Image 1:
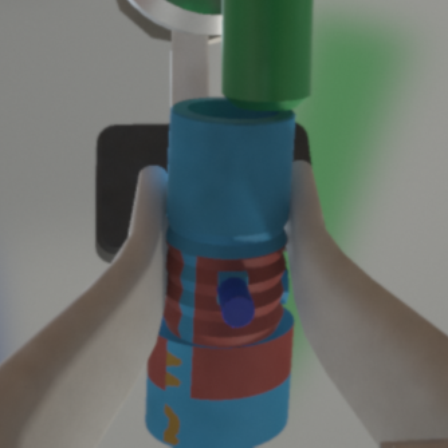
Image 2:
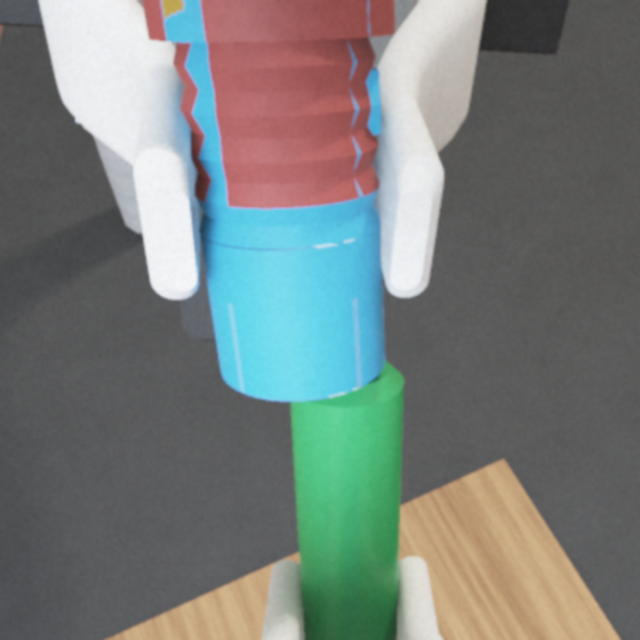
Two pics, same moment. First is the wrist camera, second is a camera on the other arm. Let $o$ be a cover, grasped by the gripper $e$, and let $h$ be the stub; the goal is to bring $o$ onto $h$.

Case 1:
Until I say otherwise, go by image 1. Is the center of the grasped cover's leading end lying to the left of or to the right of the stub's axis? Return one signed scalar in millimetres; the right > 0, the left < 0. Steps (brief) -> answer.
Leading end at [233, 108], stub at [266, 104]
Gap along the axis ≈ 0.8 mm
Pushed straight on, it lands at [233, 103]
Its miss has a component of 33.0 px to the left
Scale that way ≈ 6.59 px/mm
Offset = 33.0 / 6.59 = 5.0 mm
Answer: -5.0
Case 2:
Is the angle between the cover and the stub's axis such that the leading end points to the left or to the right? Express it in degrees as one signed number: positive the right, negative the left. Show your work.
Leading end at [233, 108]
50 mm back along its center line: [217, 413]
If it were straight, that would be at [230, 413]
The difference has a component of 13.3 px to the left
At about 6.24 px/mm, that's 13.3 / 6.24 = 2.1 mm
Its rear end leans asin(2.1 / 50) = 2° that way, so its leading end points to the right
Answer: 2
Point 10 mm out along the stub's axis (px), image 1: [265, 167]
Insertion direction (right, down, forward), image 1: [0.01, -0.99, -0.12]
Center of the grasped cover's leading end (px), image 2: [304, 364]
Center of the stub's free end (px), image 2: [346, 367]
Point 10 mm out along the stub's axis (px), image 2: [345, 286]
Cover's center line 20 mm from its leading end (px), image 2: [287, 188]
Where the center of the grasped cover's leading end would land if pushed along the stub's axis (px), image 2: [304, 370]
